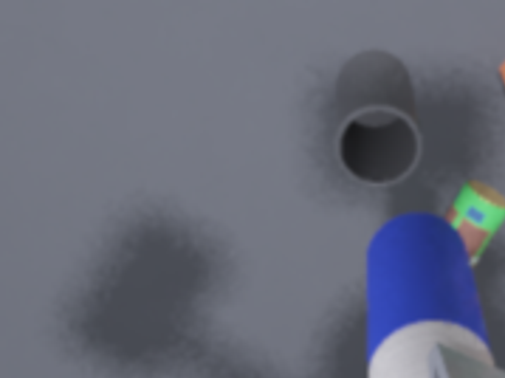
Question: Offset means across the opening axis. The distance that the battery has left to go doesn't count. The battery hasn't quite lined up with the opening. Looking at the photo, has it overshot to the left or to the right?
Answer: It has overshot to the right.
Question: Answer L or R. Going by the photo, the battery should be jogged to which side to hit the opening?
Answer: L
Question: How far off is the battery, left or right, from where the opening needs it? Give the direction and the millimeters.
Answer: 7 mm right
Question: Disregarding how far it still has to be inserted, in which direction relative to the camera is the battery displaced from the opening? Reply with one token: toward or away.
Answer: toward
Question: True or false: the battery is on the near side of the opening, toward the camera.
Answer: True
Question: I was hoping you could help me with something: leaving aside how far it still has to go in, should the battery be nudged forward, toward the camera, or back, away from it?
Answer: back
